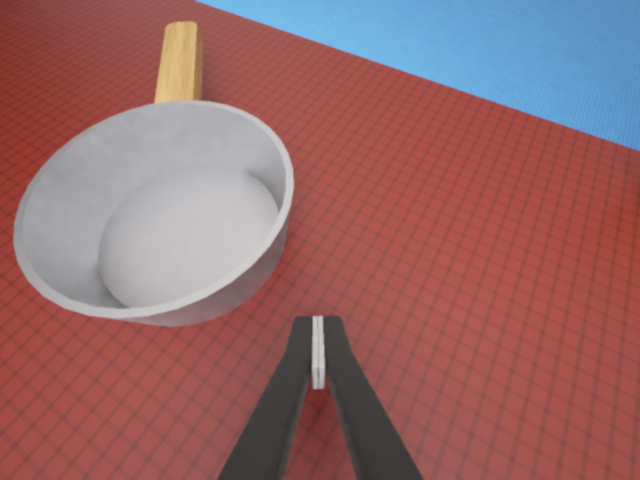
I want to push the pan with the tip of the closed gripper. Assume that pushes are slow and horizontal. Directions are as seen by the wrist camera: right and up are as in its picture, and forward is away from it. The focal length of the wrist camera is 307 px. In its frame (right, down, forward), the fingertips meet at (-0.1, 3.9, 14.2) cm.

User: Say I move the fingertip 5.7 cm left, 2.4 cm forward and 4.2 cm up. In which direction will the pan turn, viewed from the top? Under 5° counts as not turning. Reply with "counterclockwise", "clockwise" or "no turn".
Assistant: no turn
